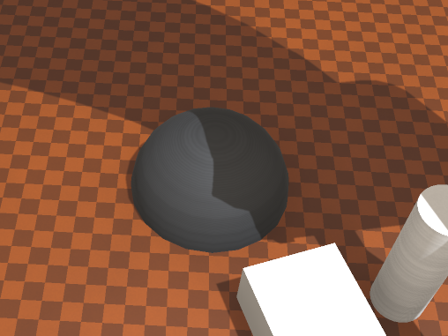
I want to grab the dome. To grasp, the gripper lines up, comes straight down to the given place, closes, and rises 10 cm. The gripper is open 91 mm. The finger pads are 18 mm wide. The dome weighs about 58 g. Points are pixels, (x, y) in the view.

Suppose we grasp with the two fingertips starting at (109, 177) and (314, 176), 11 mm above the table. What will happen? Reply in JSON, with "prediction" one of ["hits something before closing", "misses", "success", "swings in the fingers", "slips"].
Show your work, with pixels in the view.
Way in: clear.
The fingers overlap it by 25 mm from their tips.
Width at the pads: 67 mm
Once gripped, the pads press on it about 20° from head-on.
Weight: about 58 g
Center of mass: (211, 167), 3 mm horizontally from the middle of where it's gripped
The pads can hold that.
Answer: {"prediction": "success"}
